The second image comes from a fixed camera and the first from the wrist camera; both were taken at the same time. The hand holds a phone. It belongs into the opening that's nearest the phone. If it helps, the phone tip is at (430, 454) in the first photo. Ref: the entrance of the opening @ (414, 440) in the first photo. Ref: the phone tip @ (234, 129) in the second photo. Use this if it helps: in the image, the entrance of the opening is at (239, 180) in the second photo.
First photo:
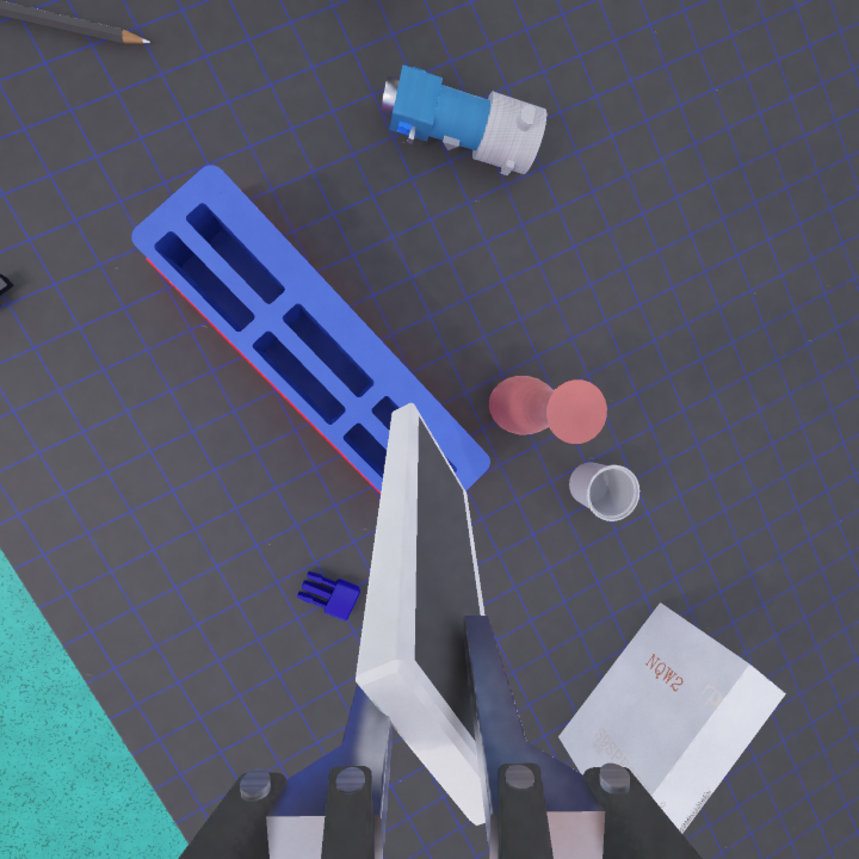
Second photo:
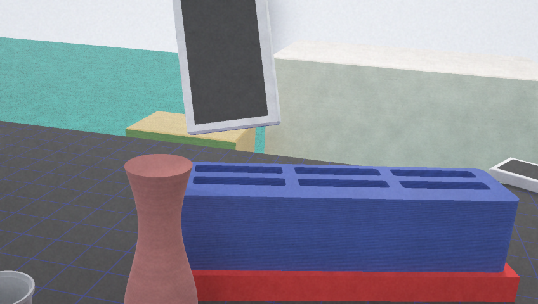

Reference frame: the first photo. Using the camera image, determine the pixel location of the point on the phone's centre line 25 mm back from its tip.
(431, 482)
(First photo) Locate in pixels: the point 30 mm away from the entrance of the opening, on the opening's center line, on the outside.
(424, 448)
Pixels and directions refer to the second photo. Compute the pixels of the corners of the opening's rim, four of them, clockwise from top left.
(193, 176), (284, 178), (286, 185), (192, 183)
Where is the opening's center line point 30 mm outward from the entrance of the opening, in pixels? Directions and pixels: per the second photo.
(241, 129)
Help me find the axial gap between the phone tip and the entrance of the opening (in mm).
29.9 mm
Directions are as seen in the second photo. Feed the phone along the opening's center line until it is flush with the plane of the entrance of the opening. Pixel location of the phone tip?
(232, 180)
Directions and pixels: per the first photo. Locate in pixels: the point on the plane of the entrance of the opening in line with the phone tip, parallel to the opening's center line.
(420, 445)
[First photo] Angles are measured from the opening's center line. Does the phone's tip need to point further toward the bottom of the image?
Yes
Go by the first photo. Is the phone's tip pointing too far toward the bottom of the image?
No
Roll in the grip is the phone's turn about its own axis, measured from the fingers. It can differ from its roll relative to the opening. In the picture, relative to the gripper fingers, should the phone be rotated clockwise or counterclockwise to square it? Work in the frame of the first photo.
It should be rotated clockwise.
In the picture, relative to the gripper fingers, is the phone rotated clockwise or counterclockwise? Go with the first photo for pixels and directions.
It's rotated counterclockwise.
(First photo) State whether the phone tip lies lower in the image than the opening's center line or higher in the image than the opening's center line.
Lower
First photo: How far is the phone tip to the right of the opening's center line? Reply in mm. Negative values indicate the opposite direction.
2.6
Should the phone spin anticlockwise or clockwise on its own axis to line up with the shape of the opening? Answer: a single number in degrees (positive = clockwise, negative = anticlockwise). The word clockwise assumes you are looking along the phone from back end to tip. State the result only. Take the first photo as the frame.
-13.4
